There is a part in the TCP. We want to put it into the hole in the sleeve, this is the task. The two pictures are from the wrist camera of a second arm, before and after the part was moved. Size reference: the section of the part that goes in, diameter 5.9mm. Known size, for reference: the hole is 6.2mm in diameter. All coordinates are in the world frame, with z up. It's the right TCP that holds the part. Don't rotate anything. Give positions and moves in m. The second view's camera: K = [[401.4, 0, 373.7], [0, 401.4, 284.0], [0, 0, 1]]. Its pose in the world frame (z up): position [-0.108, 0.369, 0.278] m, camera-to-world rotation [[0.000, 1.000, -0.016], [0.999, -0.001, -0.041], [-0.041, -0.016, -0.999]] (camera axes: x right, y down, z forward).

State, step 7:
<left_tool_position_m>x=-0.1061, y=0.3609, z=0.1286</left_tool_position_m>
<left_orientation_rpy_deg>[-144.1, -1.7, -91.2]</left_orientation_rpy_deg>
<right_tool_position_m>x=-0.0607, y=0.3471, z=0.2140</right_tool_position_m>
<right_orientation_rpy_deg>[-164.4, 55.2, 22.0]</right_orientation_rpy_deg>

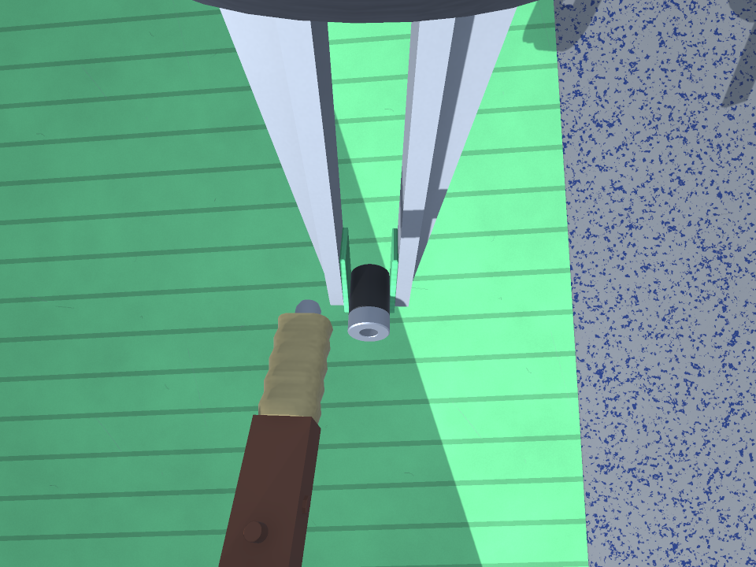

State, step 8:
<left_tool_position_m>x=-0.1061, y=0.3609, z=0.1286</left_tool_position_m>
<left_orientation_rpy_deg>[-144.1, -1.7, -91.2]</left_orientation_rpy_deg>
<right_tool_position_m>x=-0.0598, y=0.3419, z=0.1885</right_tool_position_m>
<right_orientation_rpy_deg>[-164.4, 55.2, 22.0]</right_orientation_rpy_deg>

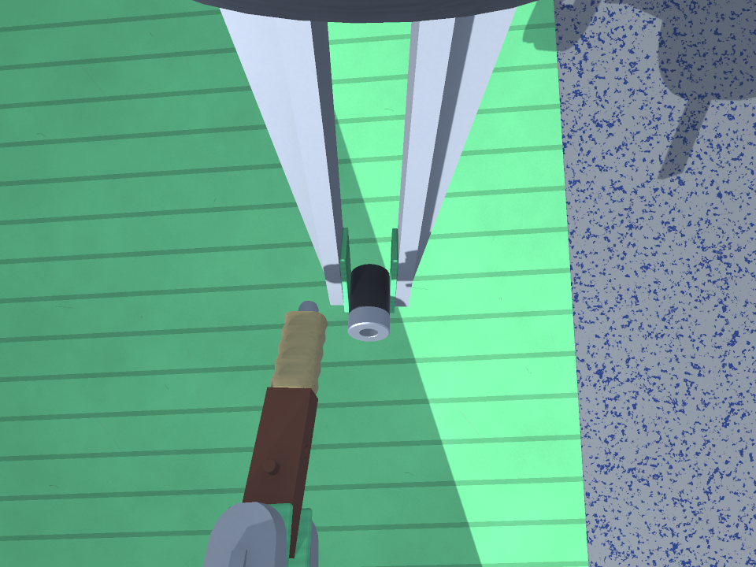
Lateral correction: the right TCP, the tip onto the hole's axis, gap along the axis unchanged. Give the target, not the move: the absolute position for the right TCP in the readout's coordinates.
x=-0.0493, y=0.3587, z=0.1715
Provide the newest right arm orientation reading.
[-164.4, 55.2, 22.0]
